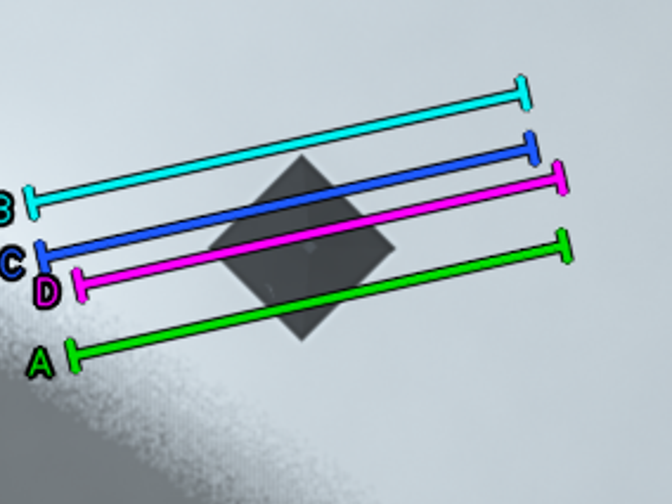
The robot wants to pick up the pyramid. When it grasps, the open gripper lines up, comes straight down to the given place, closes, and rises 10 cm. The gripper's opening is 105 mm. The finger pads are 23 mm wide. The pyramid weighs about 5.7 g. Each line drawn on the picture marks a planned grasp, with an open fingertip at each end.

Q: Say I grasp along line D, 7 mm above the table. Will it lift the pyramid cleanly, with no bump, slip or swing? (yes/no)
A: no
